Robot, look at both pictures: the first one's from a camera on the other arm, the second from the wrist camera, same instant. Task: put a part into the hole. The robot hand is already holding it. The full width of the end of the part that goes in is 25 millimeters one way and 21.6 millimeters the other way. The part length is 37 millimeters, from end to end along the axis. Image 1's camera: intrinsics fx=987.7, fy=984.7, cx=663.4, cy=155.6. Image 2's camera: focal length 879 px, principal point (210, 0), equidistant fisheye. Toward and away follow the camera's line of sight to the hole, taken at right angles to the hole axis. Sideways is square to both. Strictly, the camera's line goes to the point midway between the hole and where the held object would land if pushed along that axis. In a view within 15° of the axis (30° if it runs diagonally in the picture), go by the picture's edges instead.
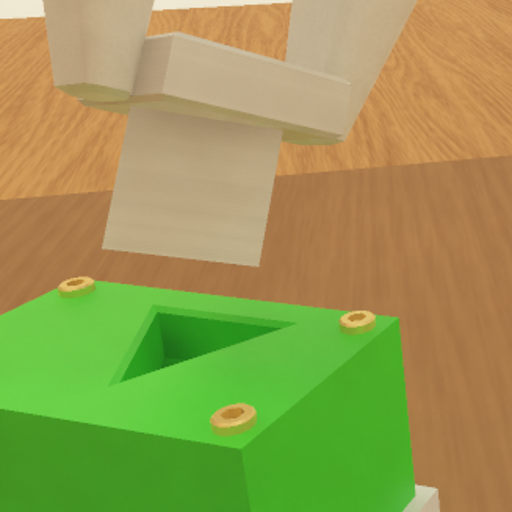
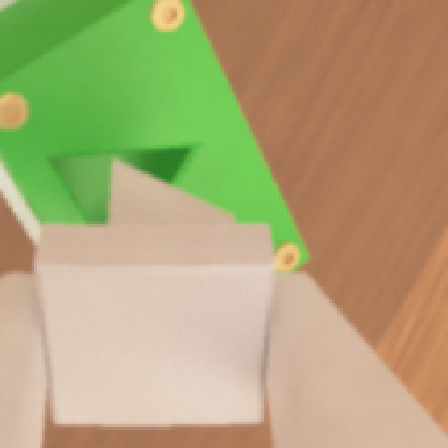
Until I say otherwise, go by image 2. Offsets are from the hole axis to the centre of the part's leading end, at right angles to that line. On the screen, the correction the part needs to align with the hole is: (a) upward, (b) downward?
(b) downward
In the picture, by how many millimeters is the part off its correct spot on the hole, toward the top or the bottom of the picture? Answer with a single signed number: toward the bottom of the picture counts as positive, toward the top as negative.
-0.8 mm
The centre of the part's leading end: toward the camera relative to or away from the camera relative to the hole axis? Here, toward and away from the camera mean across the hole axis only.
toward
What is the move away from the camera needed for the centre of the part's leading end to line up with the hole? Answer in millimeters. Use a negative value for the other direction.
2.2
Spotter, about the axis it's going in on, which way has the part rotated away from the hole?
Clockwise
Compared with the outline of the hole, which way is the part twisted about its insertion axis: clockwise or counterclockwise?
It's twisted clockwise.
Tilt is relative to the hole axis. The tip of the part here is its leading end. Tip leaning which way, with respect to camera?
Away from the camera.
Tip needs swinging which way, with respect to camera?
Toward the camera.
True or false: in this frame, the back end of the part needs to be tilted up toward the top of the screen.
True
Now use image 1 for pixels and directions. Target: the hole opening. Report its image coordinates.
(188, 335)
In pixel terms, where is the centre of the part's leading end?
(185, 257)
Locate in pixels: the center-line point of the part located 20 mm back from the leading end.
(206, 149)
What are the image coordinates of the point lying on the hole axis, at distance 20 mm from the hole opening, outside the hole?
(172, 235)
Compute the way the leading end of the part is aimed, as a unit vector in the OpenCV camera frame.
[-0.12, 0.98, -0.14]
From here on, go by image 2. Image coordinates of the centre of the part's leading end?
(154, 216)
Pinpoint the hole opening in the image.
(125, 194)
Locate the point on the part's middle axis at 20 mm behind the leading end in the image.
(155, 286)
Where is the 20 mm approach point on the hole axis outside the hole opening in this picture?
(167, 234)
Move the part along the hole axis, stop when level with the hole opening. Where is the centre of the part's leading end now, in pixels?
(121, 184)
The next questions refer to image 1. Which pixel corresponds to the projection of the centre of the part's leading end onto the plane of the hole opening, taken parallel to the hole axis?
(198, 337)
